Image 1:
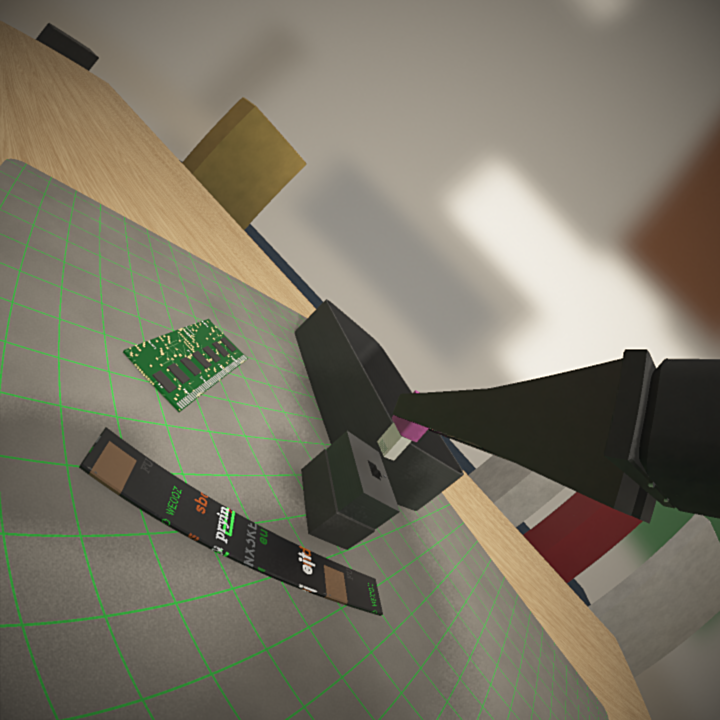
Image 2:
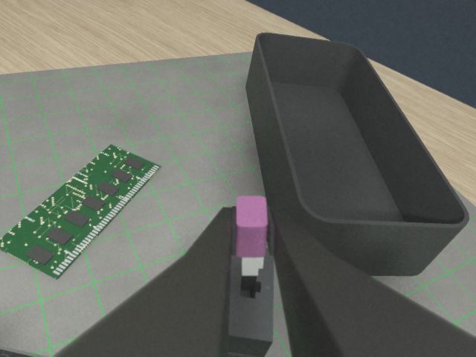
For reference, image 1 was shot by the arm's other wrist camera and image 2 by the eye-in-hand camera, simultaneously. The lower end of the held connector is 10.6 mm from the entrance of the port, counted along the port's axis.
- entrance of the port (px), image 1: (374, 470)
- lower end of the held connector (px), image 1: (385, 451)
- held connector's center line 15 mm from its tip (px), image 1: (403, 430)
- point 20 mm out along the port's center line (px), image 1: (403, 446)
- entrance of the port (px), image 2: (248, 285)
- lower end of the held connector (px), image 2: (249, 263)
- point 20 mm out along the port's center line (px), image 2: (257, 260)
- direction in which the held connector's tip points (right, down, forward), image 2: [0.00, 0.73, 0.68]
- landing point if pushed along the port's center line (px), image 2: (245, 276)
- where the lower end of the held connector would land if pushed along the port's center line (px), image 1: (370, 463)

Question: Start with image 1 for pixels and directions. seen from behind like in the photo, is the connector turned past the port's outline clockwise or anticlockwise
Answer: anticlockwise

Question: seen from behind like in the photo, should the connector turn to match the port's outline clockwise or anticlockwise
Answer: clockwise

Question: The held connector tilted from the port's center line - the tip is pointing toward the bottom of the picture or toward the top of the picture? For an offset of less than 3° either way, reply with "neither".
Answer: down

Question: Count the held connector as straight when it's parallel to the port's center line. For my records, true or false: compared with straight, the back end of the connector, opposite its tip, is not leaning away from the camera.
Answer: True

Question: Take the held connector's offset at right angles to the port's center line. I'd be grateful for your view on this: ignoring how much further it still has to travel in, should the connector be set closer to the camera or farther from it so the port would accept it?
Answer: closer

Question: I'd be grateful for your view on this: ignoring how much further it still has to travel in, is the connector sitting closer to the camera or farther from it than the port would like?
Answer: farther
